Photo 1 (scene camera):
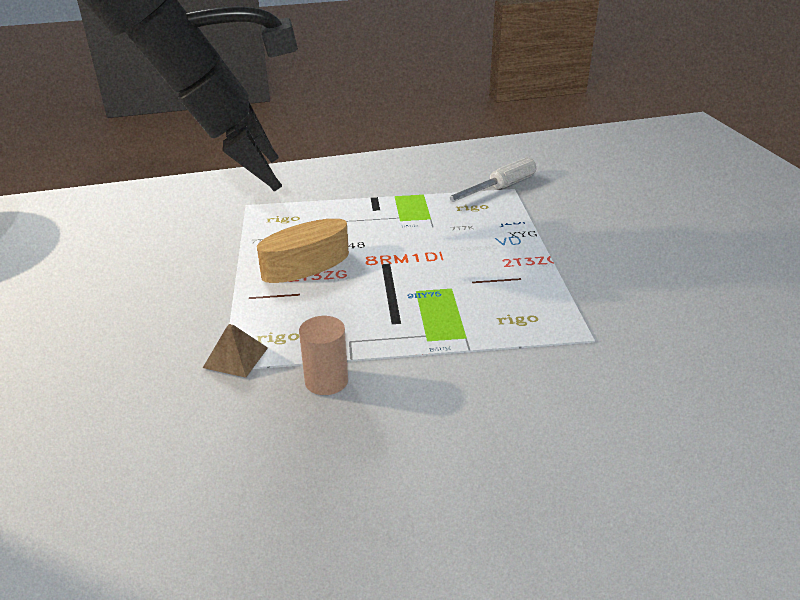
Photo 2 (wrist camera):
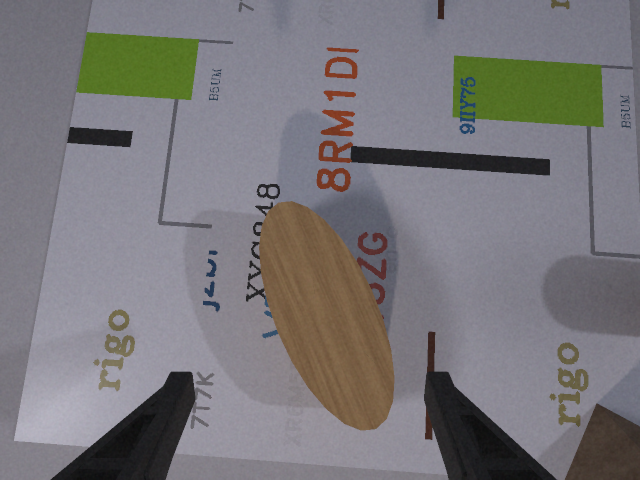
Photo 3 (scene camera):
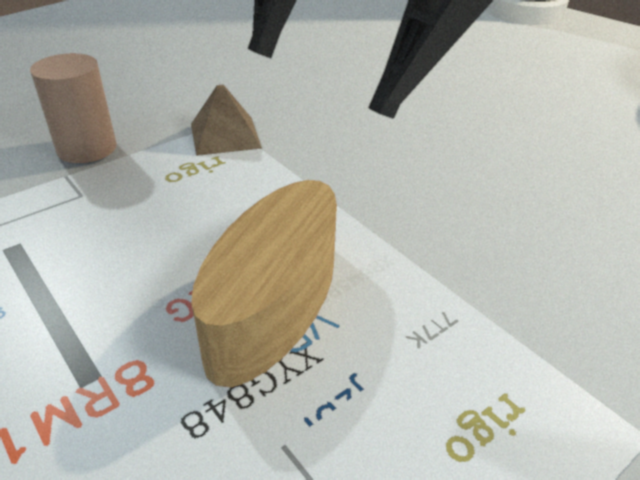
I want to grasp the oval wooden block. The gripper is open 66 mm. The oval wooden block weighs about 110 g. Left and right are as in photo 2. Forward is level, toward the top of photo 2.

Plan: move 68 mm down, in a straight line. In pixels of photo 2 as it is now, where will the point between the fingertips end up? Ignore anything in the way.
(313, 360)

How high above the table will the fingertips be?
49 mm

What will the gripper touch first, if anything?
Nothing
